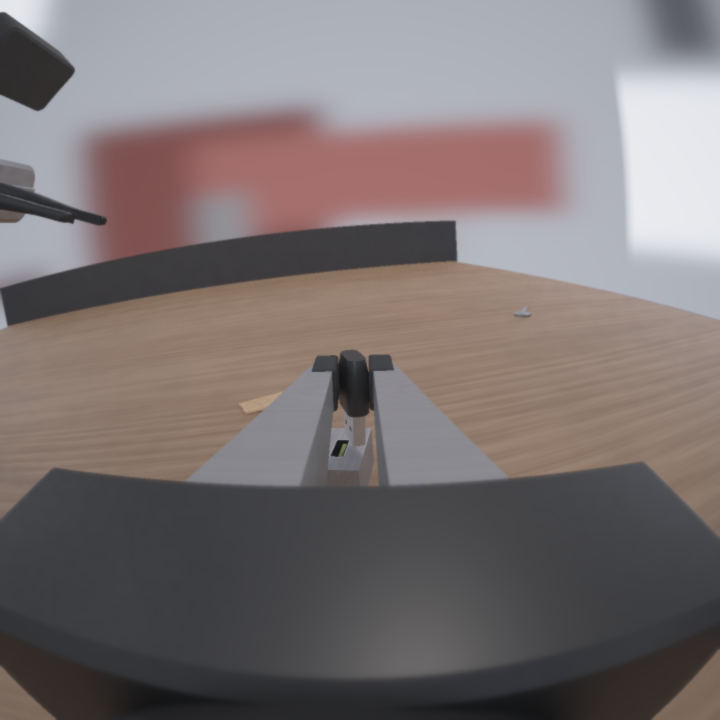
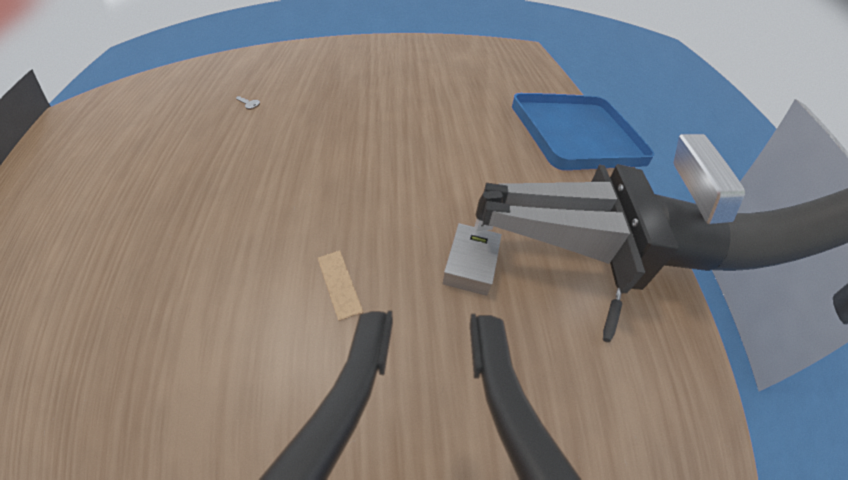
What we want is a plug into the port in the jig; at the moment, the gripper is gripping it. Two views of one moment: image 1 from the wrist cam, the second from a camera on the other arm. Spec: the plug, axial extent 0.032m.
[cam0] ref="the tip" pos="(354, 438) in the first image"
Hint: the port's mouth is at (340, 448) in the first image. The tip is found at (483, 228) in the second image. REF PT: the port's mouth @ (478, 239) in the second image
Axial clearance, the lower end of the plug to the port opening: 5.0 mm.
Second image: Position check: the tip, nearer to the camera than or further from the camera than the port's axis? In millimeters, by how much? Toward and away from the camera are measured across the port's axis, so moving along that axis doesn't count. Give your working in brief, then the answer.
The second image: tip at (483, 228), port at (478, 239)
The first image: tip at (354, 438), port at (340, 448)
Let g be the gap along the axis, d the offset away from the second image's camera, and s the offset to the right in the second image
s ≈ 0.9 mm
In the second image it looks 8.1 mm out along the axis: 0.62 g + 0.78 d = 8.1
In the first image it looks 3.0 mm out along the axis: 0.87 g - 0.15 d - 0.47 s = 3.0
Solving: g = 5.0 mm, d = 6.4 mm
=> 6.4 mm further

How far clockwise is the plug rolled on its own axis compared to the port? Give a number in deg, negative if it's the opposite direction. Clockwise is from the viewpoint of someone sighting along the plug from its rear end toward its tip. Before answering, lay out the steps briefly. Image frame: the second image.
Across its tip, its midline runs from (475, 229) to (491, 227)
Matched to the port, that would run from (475, 226) to (491, 230)
So it's rolled about 27° anticlockwise
=> -27

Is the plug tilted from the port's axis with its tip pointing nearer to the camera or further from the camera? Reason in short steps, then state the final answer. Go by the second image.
Tip at (483, 228)
30 mm back along its center line: (492, 196)
If it were straight, that would be at (491, 198)
The difference has a component of 2.2 px further from the camera
At about 1.11 px/mm, that's 2.2 / 1.11 = 2.0 mm
Its rear end leans asin(2.0 / 30) = 4° that way, so its tip points nearer to the camera
=> nearer

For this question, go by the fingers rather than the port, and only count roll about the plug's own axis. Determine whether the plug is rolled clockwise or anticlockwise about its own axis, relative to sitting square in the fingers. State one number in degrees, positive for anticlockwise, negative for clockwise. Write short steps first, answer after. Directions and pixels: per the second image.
Across its tip, its midline runs from (475, 229) to (491, 227)
Square in the fingers, that would run from (474, 227) to (491, 229)
So it's rolled about 17° anticlockwise
=> +17

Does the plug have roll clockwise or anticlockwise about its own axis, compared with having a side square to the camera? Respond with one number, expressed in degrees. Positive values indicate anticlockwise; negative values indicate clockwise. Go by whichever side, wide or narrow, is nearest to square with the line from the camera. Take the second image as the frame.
+29
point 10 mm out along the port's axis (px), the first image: (337, 424)
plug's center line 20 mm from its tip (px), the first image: (353, 387)
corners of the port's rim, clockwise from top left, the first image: (337, 440), (349, 440), (343, 457), (329, 456)
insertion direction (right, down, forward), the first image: [0.07, 0.95, 0.31]
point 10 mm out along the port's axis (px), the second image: (481, 230)
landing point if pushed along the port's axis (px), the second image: (482, 232)
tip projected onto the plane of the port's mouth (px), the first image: (356, 450)
